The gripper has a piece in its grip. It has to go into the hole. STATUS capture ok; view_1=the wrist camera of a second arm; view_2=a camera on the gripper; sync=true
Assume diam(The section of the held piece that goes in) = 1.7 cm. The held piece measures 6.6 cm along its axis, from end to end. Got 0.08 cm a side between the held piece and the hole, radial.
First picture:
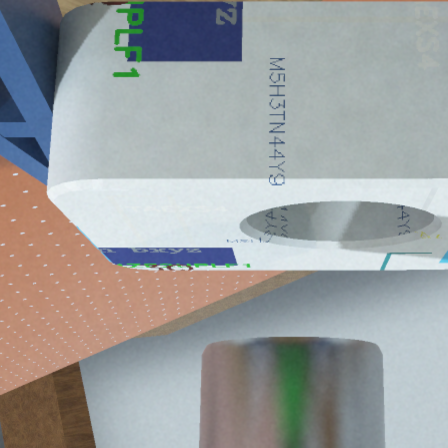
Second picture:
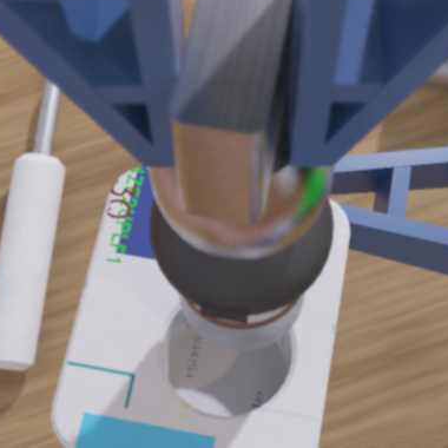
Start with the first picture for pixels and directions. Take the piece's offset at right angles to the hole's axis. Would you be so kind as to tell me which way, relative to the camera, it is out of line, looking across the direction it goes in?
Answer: Toward the camera
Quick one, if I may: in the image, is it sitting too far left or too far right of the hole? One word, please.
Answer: left
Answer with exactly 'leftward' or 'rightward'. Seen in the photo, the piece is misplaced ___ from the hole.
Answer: leftward
